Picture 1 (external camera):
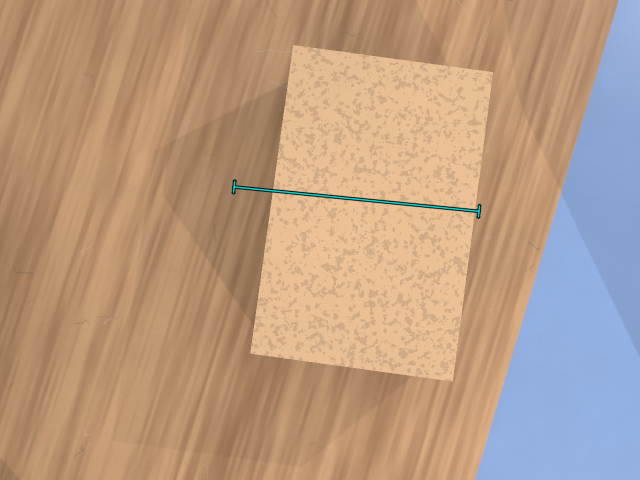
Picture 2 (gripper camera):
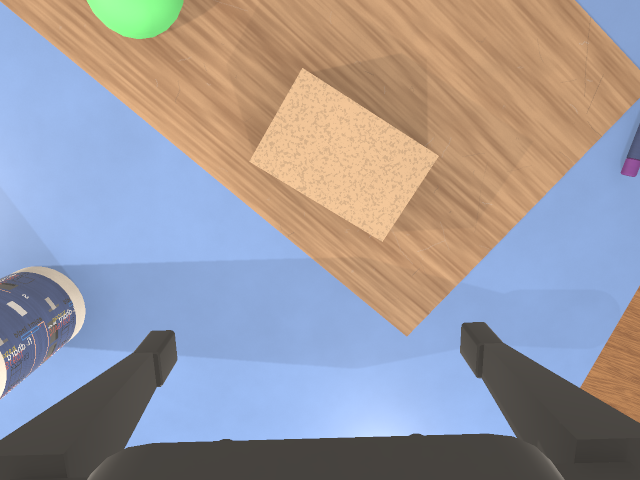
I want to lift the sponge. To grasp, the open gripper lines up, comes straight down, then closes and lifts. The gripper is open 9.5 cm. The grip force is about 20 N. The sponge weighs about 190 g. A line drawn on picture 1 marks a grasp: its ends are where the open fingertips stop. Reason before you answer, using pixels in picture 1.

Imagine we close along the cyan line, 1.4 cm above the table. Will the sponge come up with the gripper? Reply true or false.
Open fingertips: (234, 186) and (478, 211)
Way in: clear.
The fingers overlap it by 1.7 cm from their tips.
Width at the pads: 7.1 cm
Once gripped, the pads press on it head-on.
Weight: about 190 g
Center of mass: (367, 215), 0.6 cm horizontally from the middle of where it's gripped
The pads can hold that.
Answer: true
